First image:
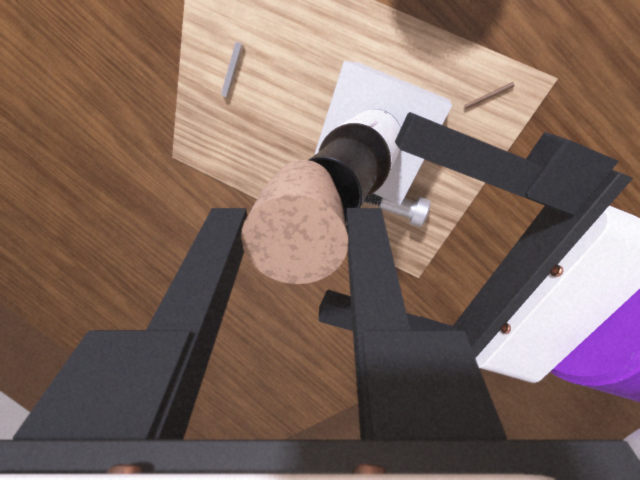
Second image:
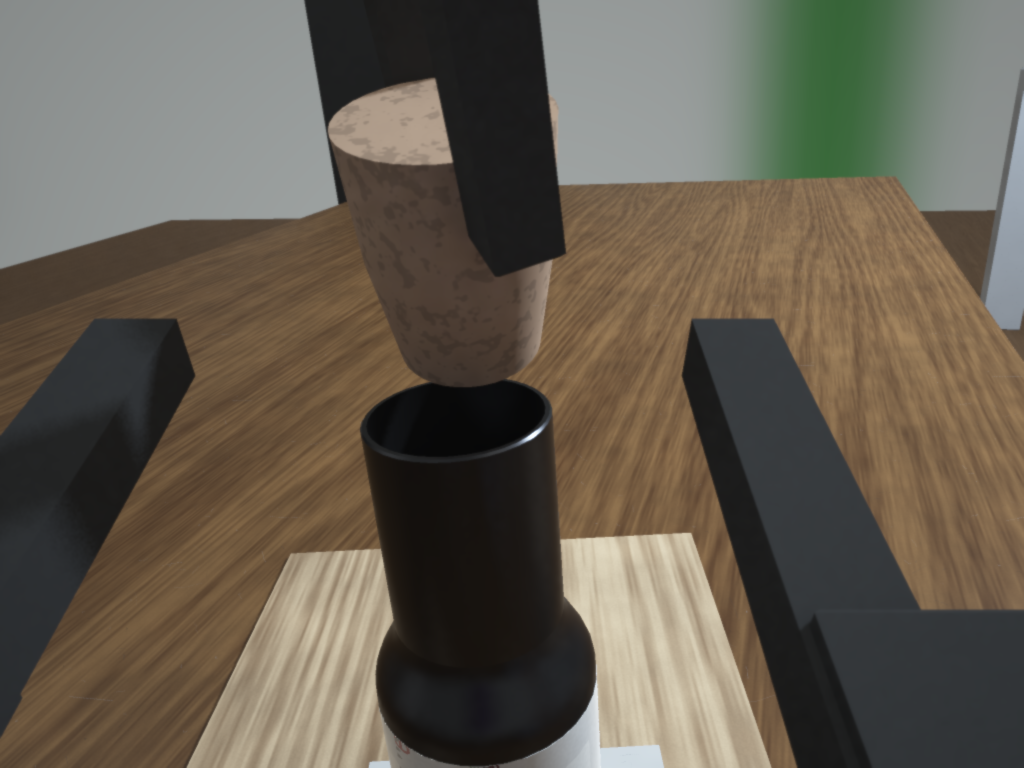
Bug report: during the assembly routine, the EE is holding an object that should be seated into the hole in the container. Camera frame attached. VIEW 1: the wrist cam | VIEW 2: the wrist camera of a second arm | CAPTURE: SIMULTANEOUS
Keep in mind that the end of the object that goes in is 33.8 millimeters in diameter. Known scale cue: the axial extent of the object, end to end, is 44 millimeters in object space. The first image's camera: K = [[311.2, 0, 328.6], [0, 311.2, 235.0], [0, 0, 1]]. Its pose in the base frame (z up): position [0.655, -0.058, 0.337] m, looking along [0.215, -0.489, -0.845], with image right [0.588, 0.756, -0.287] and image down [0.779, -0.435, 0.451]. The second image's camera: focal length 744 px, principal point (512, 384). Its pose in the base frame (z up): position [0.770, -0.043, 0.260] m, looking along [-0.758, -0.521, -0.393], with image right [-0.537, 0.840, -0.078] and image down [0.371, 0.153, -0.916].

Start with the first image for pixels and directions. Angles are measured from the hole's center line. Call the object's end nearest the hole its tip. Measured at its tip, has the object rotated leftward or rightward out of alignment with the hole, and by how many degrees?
Leftward, 17°

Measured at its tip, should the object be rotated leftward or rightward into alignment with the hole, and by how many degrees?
Rightward, 17°

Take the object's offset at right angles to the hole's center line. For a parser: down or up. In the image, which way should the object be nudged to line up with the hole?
down

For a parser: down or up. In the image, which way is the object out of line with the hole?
up

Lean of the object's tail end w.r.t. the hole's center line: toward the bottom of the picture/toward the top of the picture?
Down
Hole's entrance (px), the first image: (325, 194)
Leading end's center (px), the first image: (304, 188)
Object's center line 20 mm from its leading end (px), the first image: (300, 209)
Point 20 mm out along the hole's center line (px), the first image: (311, 209)
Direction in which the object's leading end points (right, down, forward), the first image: [0.00, -0.55, 0.84]
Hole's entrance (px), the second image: (456, 413)
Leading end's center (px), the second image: (471, 341)
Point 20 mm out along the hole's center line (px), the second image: (444, 313)
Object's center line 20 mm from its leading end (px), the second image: (460, 251)
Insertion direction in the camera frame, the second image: [0.08, 0.92, 0.39]
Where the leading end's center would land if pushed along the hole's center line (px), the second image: (476, 394)
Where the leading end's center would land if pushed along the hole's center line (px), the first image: (312, 181)

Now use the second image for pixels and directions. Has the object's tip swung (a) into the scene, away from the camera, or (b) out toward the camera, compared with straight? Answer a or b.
a

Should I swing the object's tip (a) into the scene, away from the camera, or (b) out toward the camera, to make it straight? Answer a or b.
b
